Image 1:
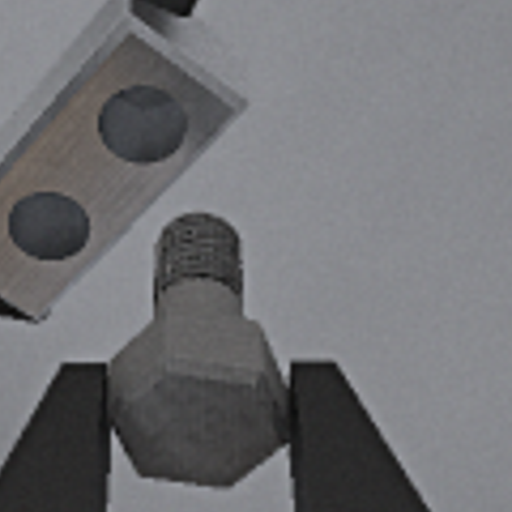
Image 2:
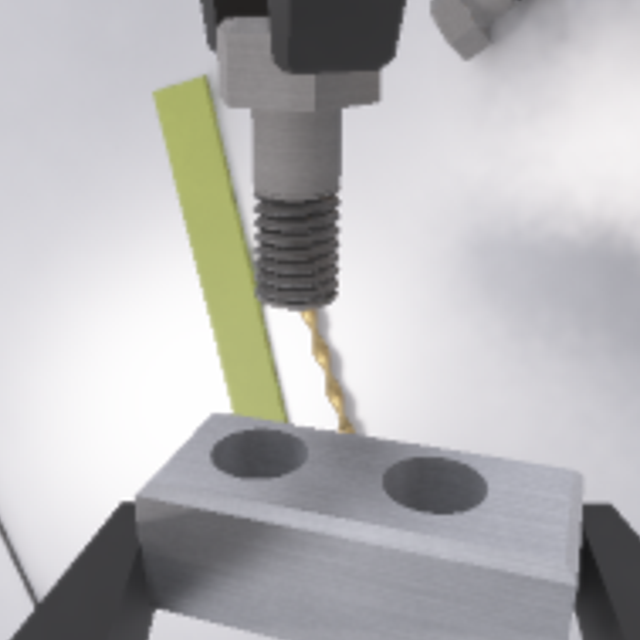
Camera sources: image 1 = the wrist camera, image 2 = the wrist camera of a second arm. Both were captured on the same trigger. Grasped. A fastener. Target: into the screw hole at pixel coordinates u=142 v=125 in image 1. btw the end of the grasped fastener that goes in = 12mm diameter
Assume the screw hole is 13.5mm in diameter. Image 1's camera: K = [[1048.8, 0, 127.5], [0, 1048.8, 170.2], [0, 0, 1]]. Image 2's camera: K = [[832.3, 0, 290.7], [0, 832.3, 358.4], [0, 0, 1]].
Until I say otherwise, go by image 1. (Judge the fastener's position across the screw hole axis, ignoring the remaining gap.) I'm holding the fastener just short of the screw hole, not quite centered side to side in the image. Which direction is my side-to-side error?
Rightward.
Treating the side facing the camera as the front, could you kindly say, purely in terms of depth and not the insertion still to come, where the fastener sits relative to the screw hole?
Behind it
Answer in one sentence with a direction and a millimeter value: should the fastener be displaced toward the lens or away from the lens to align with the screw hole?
It should be displaced 9 mm toward the lens.
